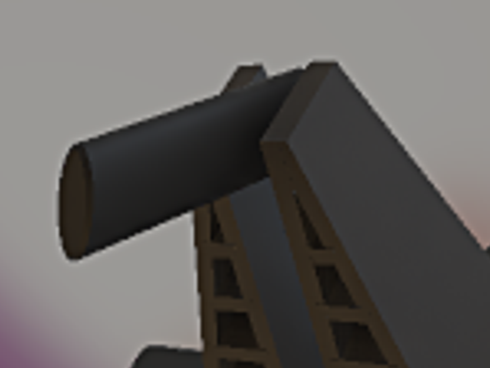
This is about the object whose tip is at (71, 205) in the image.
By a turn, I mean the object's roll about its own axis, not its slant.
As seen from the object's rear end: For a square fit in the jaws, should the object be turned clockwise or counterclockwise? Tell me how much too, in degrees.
16 degrees clockwise

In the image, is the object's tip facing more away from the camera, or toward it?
toward
